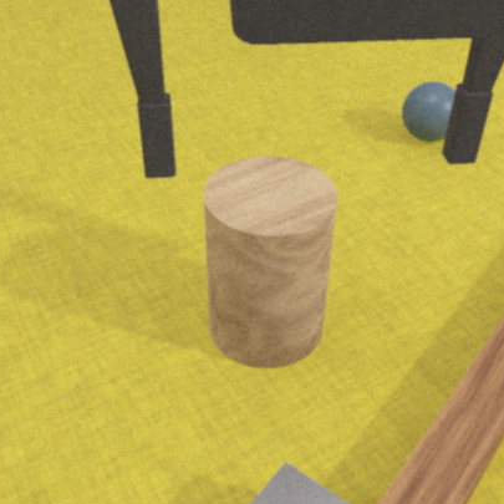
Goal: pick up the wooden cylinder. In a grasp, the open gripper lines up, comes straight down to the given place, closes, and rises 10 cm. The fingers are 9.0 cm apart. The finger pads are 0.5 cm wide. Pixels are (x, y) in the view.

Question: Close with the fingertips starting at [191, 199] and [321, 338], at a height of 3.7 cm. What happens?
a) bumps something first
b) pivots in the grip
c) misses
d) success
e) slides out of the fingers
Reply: d
